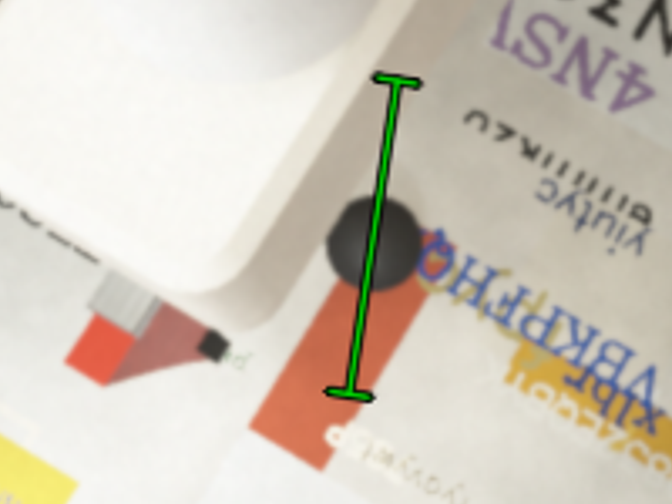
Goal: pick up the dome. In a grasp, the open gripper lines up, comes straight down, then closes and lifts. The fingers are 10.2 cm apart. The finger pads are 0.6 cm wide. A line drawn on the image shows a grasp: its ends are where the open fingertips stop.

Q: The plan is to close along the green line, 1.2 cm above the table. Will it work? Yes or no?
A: No
